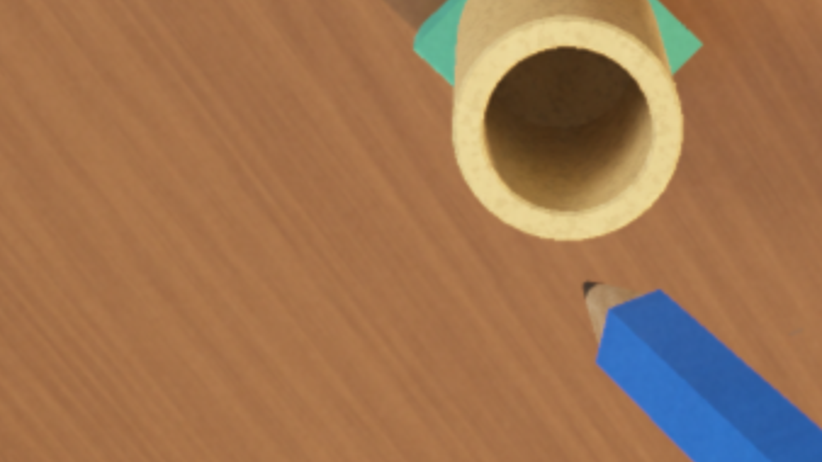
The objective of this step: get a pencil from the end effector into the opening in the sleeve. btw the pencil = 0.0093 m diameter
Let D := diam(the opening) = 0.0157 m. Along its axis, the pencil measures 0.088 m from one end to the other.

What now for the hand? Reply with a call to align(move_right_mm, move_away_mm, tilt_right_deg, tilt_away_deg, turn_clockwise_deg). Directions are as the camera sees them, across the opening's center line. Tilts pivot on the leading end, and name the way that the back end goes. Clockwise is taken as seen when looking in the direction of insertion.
align(-0.2, -10.3, -15, 0, 0)
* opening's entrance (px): (568, 130)
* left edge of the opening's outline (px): (483, 139)
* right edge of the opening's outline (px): (652, 122)
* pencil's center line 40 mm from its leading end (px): (749, 438)
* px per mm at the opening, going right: 10.9
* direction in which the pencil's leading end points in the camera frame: [-0.36, -0.34, 0.87]
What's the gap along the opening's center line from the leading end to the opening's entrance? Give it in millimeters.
Hard to tell from nearly end-on: probably 9 to 32 mm. A side view would settle it.
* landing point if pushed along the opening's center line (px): (581, 237)
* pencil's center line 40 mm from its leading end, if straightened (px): (607, 459)
